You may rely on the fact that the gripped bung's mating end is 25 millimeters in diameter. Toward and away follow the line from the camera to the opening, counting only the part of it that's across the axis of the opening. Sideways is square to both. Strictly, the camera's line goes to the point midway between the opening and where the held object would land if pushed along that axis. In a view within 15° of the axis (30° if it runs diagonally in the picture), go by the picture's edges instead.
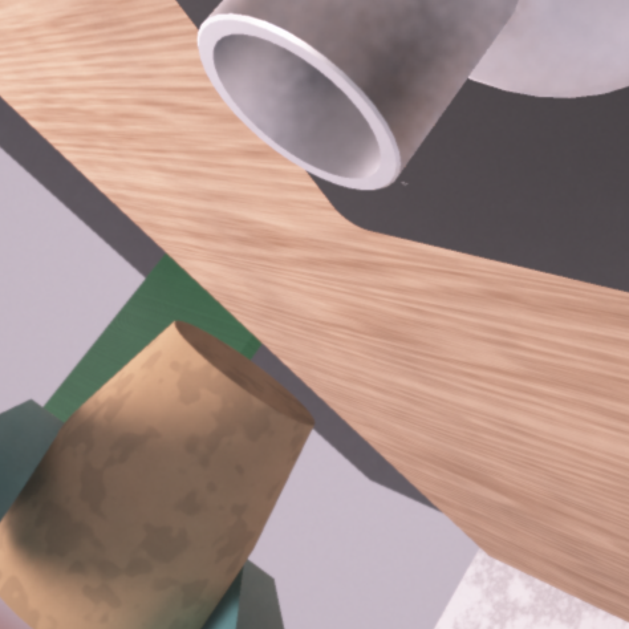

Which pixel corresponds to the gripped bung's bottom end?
(245, 372)
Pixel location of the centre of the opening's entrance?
(295, 110)
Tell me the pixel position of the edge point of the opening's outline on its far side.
(277, 144)
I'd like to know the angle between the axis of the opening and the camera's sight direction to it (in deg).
65.6°
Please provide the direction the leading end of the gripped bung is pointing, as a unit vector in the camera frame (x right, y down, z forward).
[0.60, -0.80, 0.04]
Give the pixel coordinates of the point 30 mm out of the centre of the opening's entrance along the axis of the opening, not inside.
(148, 297)
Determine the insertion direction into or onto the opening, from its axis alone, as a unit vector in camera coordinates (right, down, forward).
[0.53, -0.77, 0.36]
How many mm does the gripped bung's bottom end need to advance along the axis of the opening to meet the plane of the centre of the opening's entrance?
31.3 mm
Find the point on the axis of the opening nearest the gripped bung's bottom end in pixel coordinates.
(141, 306)
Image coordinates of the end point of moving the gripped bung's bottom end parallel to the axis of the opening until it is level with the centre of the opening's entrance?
(393, 166)
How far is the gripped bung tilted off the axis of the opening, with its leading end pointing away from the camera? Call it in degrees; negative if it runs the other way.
-18.8
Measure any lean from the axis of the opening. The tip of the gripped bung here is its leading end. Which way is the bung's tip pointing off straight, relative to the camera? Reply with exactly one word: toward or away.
toward
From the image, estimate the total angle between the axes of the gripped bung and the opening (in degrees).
18.8°
